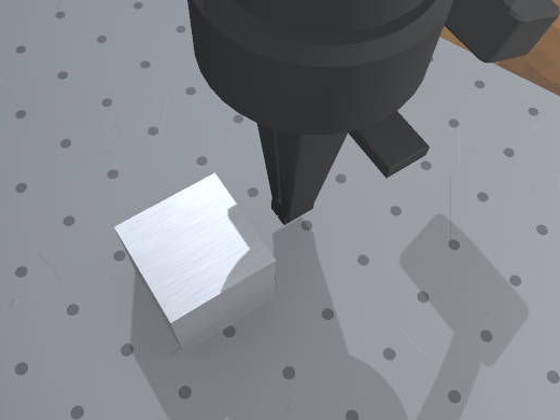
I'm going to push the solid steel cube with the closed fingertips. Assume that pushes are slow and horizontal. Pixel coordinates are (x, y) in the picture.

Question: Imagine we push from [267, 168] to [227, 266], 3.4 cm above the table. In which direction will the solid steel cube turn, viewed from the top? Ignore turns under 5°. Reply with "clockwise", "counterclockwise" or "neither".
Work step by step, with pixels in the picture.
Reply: In the picture, it goes mostly down.
The center of mass is at [199, 265]. Projected to the push's height, it's at [197, 258].
The push's line passes right of the center of mass.
Pushing down, right of the center of mass, turns it clockwise.
Answer: clockwise
